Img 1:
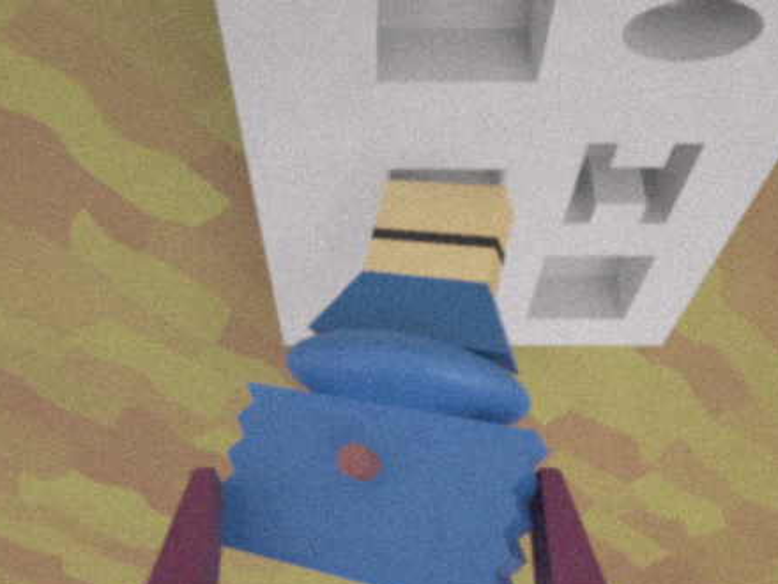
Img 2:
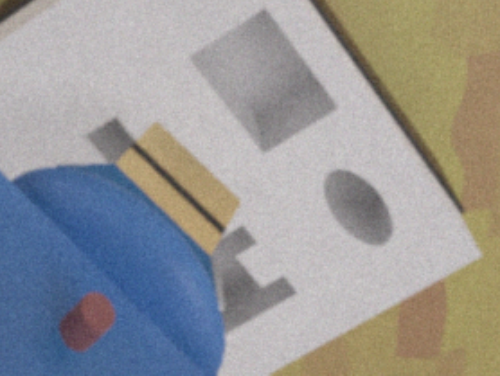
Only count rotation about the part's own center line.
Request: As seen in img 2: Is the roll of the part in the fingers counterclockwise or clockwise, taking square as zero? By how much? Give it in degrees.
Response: counterclockwise, 20°

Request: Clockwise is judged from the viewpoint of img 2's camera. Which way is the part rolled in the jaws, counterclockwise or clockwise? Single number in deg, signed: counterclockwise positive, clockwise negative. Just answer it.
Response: 20

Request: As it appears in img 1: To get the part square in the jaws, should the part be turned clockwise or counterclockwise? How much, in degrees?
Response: clockwise, 20°

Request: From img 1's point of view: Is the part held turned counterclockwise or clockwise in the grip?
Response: counterclockwise
